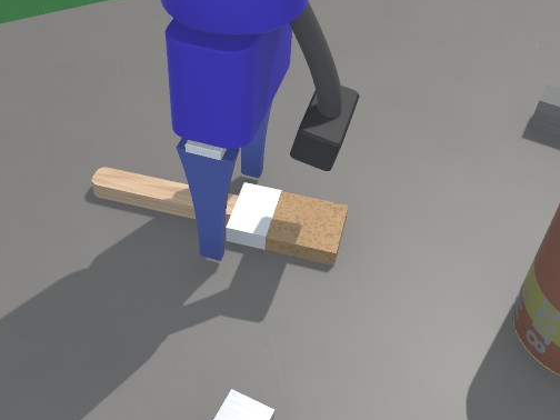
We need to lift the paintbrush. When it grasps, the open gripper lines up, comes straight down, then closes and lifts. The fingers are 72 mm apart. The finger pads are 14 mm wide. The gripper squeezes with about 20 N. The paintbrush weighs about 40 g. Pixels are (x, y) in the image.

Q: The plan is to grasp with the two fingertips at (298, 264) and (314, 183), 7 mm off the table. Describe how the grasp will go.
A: It's held firmly, and lifts cleanly.
